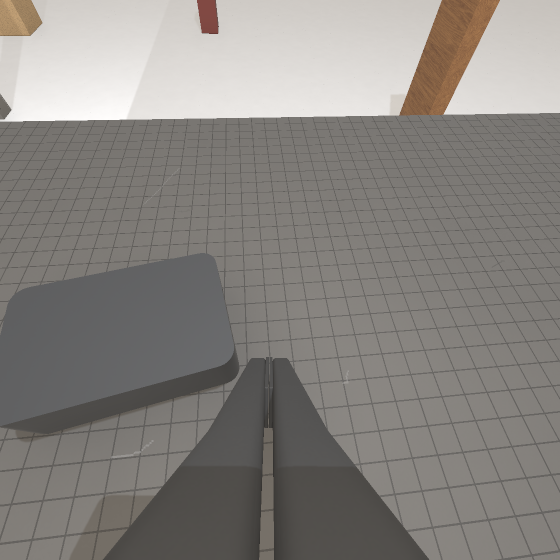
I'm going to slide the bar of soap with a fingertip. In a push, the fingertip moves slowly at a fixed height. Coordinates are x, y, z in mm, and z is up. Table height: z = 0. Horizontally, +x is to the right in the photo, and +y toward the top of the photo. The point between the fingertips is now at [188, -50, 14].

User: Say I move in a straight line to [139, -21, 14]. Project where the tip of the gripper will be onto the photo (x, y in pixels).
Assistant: [170, 310]

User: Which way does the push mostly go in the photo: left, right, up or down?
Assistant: left

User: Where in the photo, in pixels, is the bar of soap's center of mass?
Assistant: [130, 336]

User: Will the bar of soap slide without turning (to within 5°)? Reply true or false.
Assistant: false

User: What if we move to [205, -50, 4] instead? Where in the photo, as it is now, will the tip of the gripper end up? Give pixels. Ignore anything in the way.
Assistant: [306, 378]

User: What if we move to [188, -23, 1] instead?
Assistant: [270, 326]
